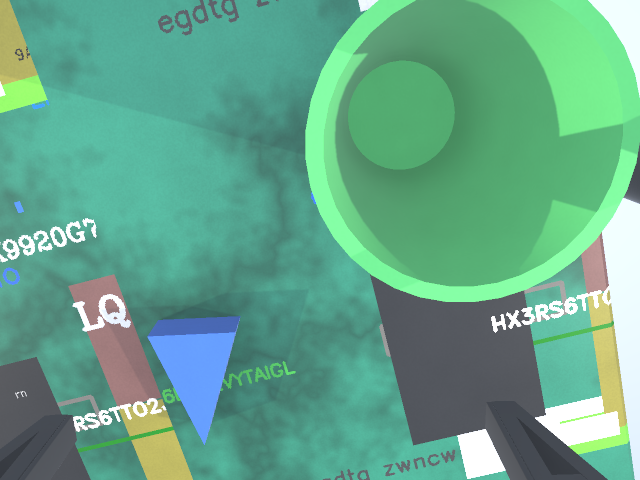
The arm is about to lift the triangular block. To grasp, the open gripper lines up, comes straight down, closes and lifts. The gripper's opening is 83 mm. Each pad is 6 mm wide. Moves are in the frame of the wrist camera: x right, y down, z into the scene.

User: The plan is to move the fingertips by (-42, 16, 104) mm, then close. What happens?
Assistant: A finger catches its edge, and pushes it aside.

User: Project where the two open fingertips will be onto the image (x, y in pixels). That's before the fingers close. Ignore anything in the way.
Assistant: (82, 378) and (296, 371)

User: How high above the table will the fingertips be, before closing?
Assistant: 17 mm
